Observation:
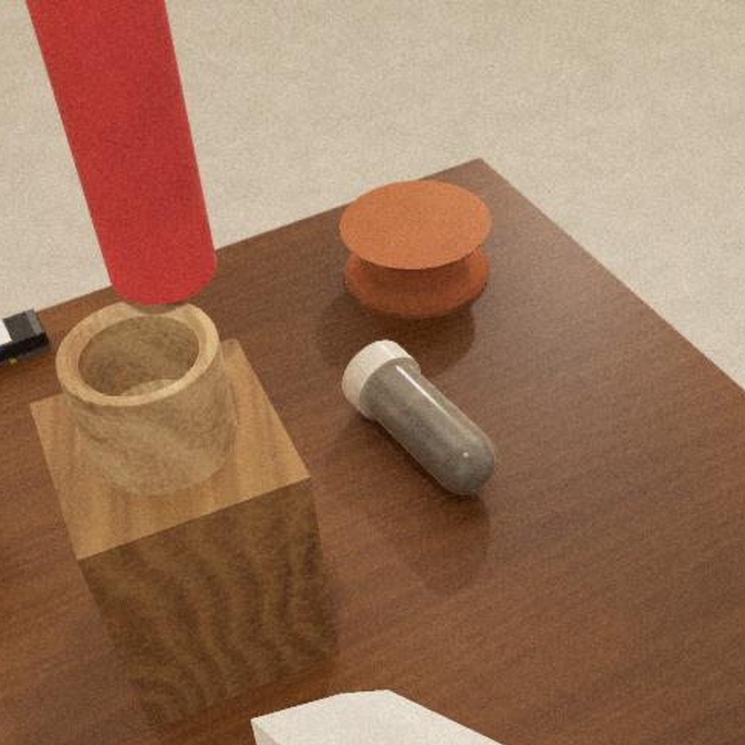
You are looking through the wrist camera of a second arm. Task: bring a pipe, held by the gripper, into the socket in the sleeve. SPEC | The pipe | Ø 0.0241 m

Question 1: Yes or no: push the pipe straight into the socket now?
No. Swing the pipe's top 3° away from the camera, pivoting on its bottom. Shift the pipe 10 mm left and 21 mm toward the camera. Then guide it straight in.
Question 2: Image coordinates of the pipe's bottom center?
(163, 268)
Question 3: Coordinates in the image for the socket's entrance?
(136, 347)
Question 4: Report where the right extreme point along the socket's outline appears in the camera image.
(196, 333)
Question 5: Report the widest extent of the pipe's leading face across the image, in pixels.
108
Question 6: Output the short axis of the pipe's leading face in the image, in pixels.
68
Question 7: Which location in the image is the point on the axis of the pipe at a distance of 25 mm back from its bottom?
(139, 174)
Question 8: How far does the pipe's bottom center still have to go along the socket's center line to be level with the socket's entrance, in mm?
3 mm
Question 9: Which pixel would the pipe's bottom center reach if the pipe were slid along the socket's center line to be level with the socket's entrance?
(165, 278)
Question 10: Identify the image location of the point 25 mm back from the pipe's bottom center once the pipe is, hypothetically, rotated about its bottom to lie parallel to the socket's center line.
(138, 171)
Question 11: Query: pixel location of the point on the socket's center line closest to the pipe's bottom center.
(133, 338)
